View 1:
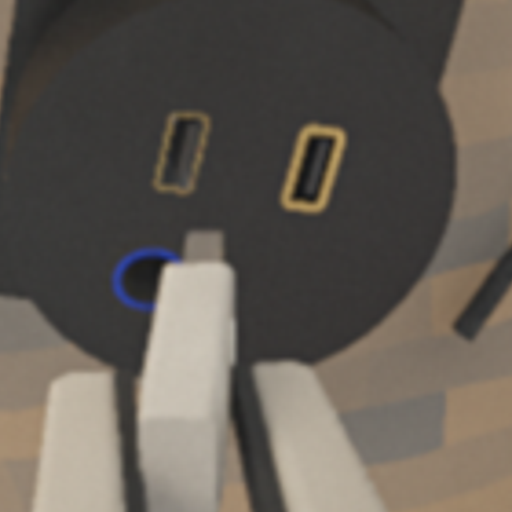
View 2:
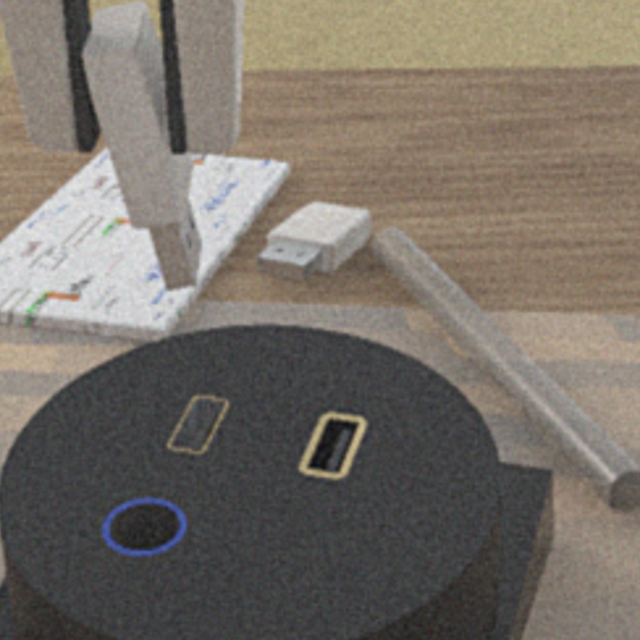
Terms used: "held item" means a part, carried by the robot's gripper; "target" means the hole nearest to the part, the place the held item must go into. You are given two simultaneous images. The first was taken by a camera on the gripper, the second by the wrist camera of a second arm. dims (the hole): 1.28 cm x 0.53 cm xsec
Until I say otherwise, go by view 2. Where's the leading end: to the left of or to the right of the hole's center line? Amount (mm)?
0 mm
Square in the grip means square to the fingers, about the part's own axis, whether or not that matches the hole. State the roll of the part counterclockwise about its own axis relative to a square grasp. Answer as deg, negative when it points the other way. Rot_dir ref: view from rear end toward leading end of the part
4.0
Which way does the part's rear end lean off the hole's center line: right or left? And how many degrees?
10.5° left
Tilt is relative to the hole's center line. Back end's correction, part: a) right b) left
a
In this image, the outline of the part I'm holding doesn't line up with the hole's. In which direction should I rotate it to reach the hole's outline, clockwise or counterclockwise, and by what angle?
Clockwise, 15.0°.
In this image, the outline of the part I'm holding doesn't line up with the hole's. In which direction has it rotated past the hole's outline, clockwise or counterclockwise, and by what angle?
Counterclockwise, 15.0°.
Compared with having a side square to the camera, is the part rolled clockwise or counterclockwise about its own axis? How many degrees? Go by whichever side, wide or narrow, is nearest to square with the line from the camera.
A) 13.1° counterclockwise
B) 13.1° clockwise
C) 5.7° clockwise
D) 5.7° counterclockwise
B
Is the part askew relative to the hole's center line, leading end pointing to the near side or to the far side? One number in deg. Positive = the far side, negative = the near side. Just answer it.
-3.7
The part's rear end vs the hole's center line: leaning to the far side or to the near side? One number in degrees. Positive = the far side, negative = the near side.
3.7
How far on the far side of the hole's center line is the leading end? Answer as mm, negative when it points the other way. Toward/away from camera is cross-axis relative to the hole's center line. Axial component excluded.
-2
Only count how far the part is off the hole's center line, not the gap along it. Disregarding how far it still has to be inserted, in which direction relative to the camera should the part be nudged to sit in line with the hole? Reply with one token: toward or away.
away
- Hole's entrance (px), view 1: x=181, y=153
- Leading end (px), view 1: x=206, y=270
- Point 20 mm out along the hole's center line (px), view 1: x=197, y=218
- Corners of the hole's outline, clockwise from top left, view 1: x=173, y=114, x=207, y=118, x=189, y=190, x=157, y=186
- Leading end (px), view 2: x=185, y=267
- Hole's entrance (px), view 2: x=198, y=424
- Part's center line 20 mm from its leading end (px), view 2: x=150, y=149
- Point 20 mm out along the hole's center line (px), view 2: x=191, y=318
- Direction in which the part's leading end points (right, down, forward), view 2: [0.21, 0.87, 0.45]
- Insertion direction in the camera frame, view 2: [0.02, 0.87, 0.50]
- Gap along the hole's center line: 30 mm
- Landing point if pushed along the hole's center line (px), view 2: x=197, y=431
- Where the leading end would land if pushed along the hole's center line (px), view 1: x=181, y=162
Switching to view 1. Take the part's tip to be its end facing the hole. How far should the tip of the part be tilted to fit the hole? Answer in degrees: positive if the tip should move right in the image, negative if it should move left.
-10.3°
